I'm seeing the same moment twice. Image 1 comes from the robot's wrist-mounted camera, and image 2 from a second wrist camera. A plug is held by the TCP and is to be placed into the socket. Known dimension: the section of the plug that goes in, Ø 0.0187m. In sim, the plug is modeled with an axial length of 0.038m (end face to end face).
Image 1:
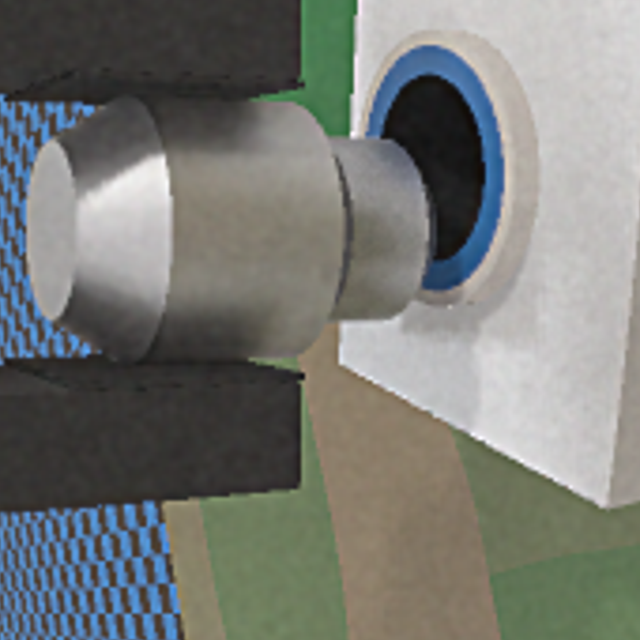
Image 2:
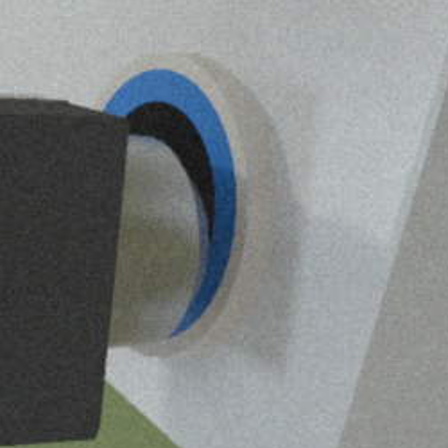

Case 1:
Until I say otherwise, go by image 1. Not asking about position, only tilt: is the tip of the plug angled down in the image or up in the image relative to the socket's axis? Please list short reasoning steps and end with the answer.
Tip at x=402, y=229
30 mm back along its center line: x=128, y=230
If it were straight, that would be at x=132, y=248
The difference has a component of 18.4 px up in the image
At about 10.7 px/mm, that's 18.4 / 10.7 = 1.7 mm
Its rear end leans asin(1.7 / 30) = 3° that way, so its tip points down in the image
=> Down
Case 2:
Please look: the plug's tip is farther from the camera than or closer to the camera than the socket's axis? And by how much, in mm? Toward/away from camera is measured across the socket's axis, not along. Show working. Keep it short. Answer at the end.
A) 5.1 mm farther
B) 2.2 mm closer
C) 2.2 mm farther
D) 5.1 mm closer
Image 1: tip at x=402, y=229, socket at x=429, y=168
Image 2: tip at x=167, y=240, socket at x=152, y=204
Let g be the gap along the axis, d the offset away from image 1's camera, and s the offset downward in image 1
s ≈ 6.2 mm
In image 1 it looks 3.0 mm out along the axis: 0.83 g + 0.56 d - 0.02 s = 3.0
In image 2 it looks 3.2 mm across the axis (down is positive): 0.99 d + 0.16 s = 3.2
Solving: g = 2.3 mm, d = 2.2 mm
=> C
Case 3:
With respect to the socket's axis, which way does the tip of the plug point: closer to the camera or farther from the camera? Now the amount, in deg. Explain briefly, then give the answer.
If it were straight, the plug would be seen about 57° from end-on
It's seen about 58° from end-on
Its rear end leans 58 - 57 = 1° farther from the camera, so its tip points closer to the camera
=> Closer, 1°
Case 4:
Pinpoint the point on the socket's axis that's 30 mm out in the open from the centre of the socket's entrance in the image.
x=159, y=180
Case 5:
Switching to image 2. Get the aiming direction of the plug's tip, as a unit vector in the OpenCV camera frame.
[0.90, 0.00, 0.44]
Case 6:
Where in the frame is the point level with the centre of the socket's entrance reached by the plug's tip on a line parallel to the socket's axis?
x=187, y=241
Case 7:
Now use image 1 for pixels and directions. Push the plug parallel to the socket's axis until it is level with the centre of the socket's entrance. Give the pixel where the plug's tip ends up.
x=420, y=228
